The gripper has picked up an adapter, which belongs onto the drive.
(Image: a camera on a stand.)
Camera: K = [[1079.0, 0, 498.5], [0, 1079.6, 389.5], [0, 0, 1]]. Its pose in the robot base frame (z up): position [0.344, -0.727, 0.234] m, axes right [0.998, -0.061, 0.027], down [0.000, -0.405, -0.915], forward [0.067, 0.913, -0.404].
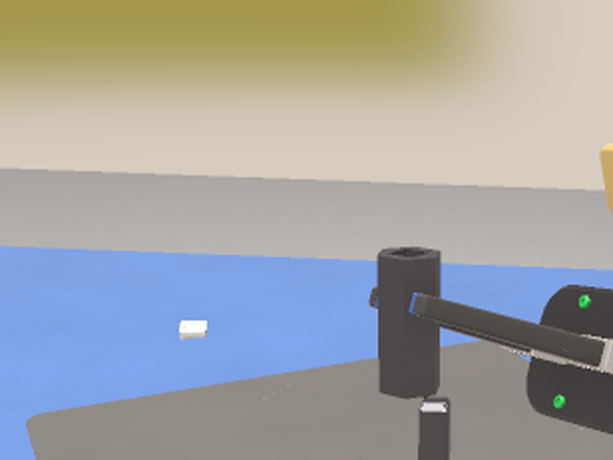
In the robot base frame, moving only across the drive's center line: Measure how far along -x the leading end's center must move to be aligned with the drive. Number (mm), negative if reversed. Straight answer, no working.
-8.1
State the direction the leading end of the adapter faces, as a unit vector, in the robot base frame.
[0.00, -0.09, -1.00]
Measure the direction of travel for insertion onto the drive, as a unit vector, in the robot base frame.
[-0.01, -0.08, -1.00]
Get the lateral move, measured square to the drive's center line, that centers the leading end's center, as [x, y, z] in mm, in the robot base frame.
[8.1, -9.7, 0.7]
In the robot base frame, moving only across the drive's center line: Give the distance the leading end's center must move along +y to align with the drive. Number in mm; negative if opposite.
-9.7
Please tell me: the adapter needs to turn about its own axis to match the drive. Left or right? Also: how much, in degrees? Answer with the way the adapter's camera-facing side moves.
31° right
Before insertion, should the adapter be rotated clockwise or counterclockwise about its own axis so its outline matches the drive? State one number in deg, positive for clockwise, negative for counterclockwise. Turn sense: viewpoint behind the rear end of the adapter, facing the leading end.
-31
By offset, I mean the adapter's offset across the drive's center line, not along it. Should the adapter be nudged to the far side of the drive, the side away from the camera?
No
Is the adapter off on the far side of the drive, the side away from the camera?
Yes
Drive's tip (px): (435, 400)
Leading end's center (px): (410, 388)
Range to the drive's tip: 34.5 cm
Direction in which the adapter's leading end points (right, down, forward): [-0.02, 0.95, 0.32]
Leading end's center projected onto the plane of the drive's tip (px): (410, 389)
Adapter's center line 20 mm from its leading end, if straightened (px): (410, 330)
